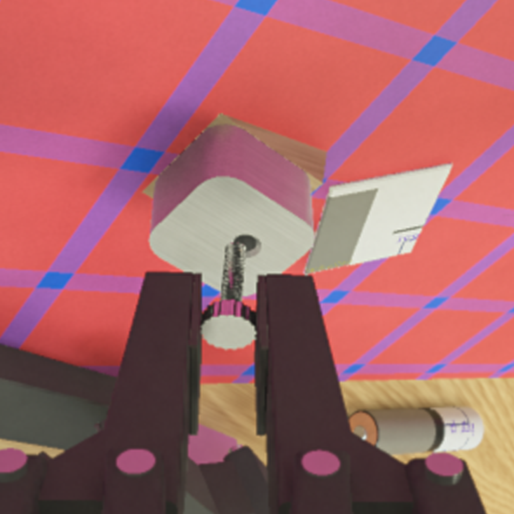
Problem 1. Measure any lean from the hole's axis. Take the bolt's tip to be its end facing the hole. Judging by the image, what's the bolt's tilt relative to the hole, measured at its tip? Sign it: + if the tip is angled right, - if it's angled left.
3°
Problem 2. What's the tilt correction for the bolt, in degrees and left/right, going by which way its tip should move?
3° left
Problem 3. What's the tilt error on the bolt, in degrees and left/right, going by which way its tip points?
3° right
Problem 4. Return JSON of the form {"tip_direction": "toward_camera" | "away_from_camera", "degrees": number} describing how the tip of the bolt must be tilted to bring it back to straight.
{"tip_direction": "away_from_camera", "degrees": 3}
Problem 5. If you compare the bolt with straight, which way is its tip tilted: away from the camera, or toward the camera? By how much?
Toward the camera, 3 degrees
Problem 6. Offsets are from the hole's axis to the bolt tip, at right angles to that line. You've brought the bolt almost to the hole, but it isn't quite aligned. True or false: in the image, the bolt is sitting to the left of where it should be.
True
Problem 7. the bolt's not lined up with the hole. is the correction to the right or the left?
to the right
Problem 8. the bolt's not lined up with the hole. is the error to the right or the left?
to the left
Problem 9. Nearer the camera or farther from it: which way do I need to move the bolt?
Farther from it.
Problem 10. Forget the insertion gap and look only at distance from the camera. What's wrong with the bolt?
Too close to the camera.
